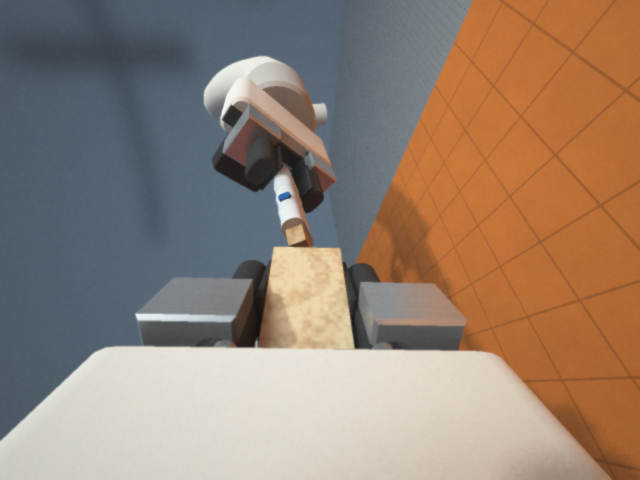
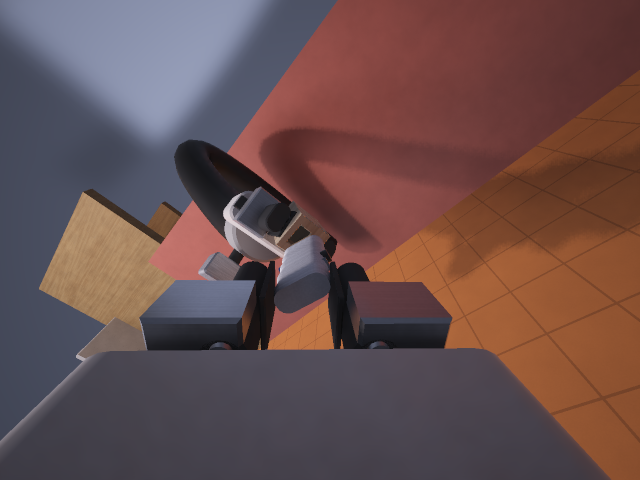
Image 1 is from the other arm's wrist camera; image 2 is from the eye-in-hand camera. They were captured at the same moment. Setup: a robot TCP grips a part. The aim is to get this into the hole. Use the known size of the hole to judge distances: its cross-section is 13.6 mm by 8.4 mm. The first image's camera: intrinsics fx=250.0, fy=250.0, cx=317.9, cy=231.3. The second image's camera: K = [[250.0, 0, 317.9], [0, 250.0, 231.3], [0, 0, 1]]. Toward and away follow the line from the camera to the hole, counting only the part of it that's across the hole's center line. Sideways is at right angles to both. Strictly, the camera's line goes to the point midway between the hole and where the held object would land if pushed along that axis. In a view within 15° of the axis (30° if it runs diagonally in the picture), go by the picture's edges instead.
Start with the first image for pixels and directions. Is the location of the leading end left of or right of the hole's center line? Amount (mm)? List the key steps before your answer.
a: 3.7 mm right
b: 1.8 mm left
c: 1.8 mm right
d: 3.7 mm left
Leading end at [301, 251], hole at [297, 269]
Gap along the axis ≈ 11.2 mm
Pushed straight in, it lands at [301, 269]
Its miss has a component of 4.2 px right
Scale that way ≈ 2.37 px/mm
Offset = 4.2 / 2.37 = 1.8 mm
Final answer: c
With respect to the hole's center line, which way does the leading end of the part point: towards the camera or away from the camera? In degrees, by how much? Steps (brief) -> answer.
Leading end at [301, 251]
50 mm back along its center line: [287, 191]
If it were straight, that would be at [303, 195]
The difference has a component of 3.8 px towards the camera
At about 1.44 px/mm, that's 3.8 / 1.44 = 2.6 mm
Its back end leans asin(2.6 / 50) = 3° that way, so its leading end points away from the camera
Final answer: Away, 3°
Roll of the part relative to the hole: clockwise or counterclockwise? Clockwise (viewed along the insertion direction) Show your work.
Across its leading end, its midline runs from [294, 254] to [309, 248]
Matched to the hole, that would run from [293, 252] to [310, 250]
So it's rolled about 20° clockwise
Final answer: Clockwise
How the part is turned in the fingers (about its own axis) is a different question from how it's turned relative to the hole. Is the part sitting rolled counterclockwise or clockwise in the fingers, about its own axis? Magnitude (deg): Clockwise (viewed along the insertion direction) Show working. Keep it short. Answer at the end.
Across its leading end, its midline runs from [294, 254] to [309, 248]
Square in the fingers, that would run from [296, 256] to [307, 246]
So it's rolled about 31° counterclockwise
Final answer: Counterclockwise, 31°
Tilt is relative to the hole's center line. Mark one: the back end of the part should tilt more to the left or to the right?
right
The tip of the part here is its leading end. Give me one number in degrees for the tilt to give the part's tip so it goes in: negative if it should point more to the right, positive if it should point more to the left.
+11°
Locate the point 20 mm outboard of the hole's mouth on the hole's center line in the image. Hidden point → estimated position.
[298, 238]
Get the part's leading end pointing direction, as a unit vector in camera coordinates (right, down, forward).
[0.22, 0.67, -0.71]
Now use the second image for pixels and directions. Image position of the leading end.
[304, 245]
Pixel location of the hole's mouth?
[299, 237]
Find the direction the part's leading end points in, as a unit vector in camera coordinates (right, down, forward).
[-0.04, -0.24, 0.97]
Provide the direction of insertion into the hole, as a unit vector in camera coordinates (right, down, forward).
[-0.23, -0.32, 0.92]
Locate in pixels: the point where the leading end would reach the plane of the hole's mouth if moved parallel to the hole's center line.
[301, 238]
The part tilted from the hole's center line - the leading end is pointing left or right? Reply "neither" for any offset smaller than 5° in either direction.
Right
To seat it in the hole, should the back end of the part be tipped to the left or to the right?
right
